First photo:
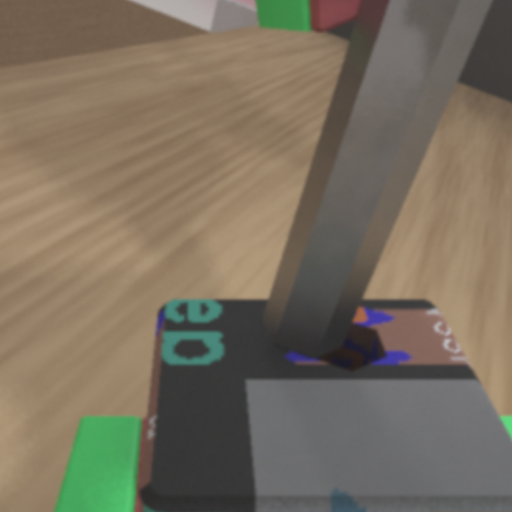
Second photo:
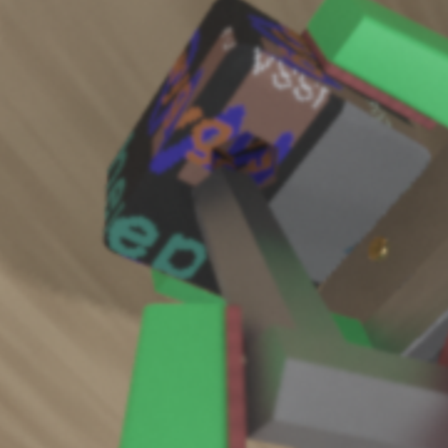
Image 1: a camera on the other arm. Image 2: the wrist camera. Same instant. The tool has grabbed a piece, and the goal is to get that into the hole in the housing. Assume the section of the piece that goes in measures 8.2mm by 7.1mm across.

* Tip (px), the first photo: (299, 336)
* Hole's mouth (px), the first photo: (343, 342)
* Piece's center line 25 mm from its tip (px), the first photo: (404, 56)
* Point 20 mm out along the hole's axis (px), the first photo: (384, 135)
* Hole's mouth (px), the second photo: (244, 165)
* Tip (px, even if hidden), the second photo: (224, 197)
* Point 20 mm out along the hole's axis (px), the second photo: (269, 280)
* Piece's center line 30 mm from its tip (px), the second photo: (290, 346)
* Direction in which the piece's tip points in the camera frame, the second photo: [-0.18, -0.43, 0.89]
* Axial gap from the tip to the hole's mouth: 0.8 mm
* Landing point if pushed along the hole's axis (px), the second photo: (223, 193)
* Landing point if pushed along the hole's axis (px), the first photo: (299, 342)
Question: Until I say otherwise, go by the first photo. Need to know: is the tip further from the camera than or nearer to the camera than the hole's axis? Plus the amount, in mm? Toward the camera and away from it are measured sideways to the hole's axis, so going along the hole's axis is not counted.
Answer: Nearer, 1.2 mm
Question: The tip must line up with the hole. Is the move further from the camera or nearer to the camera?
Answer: Further
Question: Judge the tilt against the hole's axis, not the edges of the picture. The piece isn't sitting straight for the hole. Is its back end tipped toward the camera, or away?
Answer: Away
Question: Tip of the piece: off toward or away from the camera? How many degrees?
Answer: Toward, 5°
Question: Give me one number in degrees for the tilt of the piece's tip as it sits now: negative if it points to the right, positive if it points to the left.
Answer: +11°
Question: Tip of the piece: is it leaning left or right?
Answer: Left.
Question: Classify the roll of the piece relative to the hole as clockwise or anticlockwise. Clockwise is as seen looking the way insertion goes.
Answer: Anticlockwise
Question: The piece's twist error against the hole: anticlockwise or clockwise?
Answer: The twist error is anticlockwise.
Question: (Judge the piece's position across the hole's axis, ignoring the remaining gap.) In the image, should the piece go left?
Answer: No
